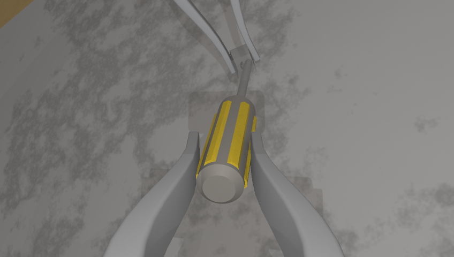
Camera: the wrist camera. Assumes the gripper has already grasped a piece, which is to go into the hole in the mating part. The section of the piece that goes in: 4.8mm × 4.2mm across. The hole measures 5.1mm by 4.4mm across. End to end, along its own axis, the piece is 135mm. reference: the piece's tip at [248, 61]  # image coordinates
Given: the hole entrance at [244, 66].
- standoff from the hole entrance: 19.5 mm
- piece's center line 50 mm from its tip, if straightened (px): [255, 89]
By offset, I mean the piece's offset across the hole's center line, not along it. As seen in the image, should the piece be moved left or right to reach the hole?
Left
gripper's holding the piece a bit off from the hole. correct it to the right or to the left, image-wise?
to the left
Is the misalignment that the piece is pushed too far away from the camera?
No
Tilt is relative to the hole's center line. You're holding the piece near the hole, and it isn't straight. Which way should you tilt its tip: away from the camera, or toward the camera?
away
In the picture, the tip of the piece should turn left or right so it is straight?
left
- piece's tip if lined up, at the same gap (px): [246, 75]
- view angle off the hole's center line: 18 degrees
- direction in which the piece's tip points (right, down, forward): [0.13, -0.49, 0.87]
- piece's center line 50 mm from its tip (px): [241, 95]
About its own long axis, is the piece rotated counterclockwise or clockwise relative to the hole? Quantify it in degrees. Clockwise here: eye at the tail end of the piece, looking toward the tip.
Can't tell exactly from this view: somewhere between 15 degrees clockwise and 20 degrees counterclockwise. I'd look again from closer, or from another side.
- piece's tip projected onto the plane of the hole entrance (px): [246, 53]
